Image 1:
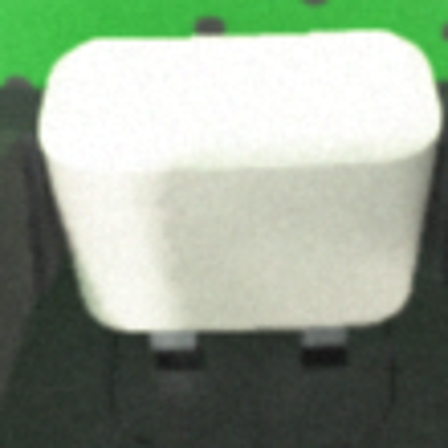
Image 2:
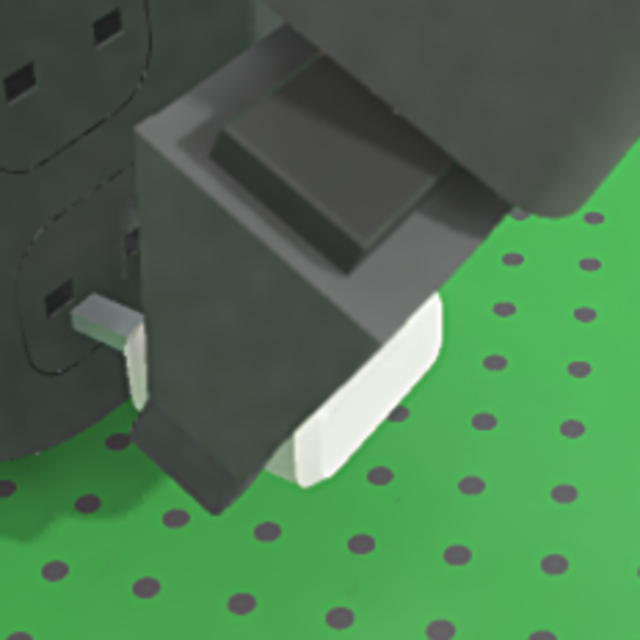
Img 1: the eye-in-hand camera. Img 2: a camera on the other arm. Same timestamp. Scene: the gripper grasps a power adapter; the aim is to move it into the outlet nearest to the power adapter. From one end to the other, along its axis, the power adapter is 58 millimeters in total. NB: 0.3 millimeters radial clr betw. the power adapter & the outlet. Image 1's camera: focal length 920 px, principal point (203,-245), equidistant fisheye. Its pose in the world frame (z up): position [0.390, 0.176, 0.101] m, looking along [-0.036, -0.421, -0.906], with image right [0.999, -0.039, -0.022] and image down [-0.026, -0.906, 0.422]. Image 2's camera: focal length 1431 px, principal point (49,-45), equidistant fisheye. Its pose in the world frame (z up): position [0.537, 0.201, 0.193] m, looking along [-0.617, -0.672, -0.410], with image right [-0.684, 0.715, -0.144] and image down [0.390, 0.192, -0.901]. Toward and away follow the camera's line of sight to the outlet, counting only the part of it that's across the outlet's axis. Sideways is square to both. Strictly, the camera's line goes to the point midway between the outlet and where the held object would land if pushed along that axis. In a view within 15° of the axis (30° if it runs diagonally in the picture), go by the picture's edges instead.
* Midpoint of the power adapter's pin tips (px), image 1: (249,338)
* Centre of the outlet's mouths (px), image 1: (252,356)
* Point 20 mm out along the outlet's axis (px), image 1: (252,291)
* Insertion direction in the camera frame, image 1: [0.03, 0.91, 0.42]
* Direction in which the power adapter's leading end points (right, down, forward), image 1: [0.05, 0.91, 0.42]
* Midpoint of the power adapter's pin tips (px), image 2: (120,278)
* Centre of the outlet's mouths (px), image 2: (100,267)
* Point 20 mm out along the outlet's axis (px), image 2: (182,304)
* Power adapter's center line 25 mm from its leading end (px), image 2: (227,323)
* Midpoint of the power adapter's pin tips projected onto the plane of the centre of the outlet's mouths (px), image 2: (102,270)
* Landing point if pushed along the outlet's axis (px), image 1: (249,351)
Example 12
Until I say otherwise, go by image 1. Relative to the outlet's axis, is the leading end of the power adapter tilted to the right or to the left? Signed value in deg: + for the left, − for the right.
-1
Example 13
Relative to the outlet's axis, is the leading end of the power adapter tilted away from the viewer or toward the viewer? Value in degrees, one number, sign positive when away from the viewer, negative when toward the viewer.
0
